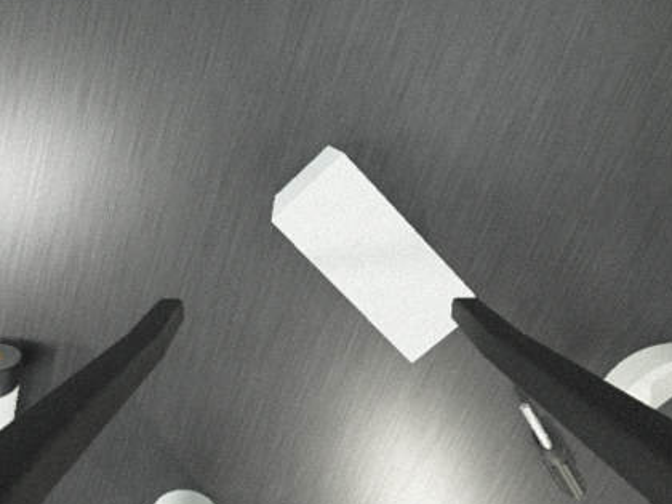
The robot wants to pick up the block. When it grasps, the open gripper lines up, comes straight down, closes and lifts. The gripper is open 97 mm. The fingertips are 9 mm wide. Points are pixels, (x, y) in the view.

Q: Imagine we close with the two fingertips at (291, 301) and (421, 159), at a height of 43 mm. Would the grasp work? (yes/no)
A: yes
